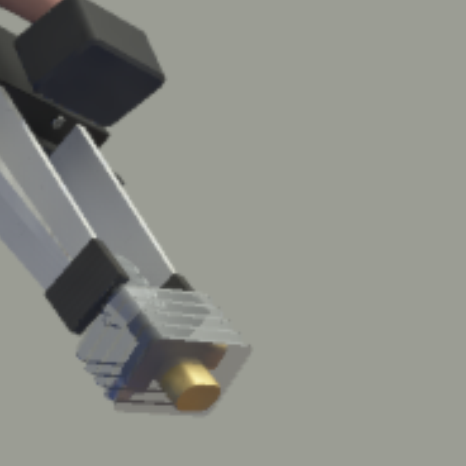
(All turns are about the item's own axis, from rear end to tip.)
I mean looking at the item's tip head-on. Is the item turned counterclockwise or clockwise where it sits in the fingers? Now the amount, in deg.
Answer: counterclockwise, 13.0 degrees

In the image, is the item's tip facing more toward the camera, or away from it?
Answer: toward
